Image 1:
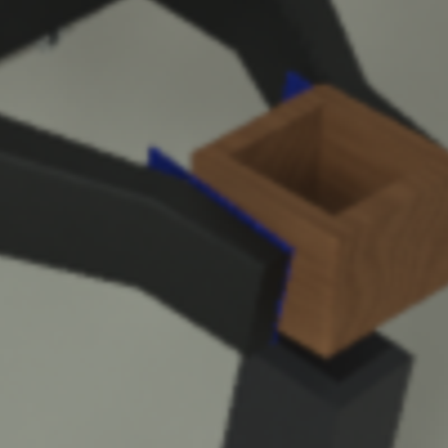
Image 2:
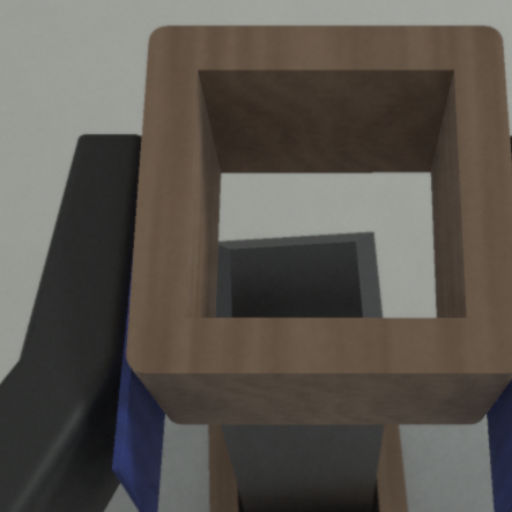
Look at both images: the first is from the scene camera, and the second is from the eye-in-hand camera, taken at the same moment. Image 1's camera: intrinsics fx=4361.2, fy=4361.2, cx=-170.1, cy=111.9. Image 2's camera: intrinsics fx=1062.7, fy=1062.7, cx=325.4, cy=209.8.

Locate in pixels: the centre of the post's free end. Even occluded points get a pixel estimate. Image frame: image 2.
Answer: (296, 302)

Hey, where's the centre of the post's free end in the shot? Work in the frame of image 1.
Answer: (331, 339)

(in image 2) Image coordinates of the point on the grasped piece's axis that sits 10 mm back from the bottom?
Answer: (325, 229)

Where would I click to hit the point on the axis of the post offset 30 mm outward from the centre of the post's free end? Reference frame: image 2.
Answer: (285, 119)

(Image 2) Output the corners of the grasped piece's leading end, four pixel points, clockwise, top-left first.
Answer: (181, 135), (470, 135), (486, 425), (165, 425)

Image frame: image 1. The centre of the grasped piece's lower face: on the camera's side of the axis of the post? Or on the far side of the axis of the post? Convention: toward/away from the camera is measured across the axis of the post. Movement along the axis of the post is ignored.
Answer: Camera's side

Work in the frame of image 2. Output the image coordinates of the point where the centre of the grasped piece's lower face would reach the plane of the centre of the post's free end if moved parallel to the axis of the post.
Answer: (325, 323)

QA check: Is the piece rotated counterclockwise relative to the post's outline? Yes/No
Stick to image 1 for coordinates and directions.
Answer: No

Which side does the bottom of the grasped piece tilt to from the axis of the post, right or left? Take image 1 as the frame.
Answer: Right

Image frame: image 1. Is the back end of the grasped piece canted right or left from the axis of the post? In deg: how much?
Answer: 6° left

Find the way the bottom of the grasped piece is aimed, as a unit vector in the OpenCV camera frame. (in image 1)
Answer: [-0.01, 0.84, 0.55]

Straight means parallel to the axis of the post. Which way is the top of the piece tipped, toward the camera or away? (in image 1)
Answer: away

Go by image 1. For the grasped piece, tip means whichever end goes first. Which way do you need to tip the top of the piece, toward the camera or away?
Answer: toward

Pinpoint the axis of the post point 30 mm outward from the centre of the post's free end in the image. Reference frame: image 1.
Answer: (371, 159)

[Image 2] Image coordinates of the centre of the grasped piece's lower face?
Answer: (325, 272)

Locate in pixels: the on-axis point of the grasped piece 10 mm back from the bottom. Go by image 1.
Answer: (324, 211)

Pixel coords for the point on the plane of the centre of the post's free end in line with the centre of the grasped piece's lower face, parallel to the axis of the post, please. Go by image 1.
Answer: (305, 338)

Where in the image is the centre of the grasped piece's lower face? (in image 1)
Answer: (319, 276)

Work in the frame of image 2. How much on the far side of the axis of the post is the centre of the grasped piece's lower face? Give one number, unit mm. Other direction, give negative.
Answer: -2.1

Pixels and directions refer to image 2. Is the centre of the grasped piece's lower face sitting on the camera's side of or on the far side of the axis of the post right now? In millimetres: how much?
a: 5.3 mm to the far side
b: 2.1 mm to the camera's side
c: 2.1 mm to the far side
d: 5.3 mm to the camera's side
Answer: b
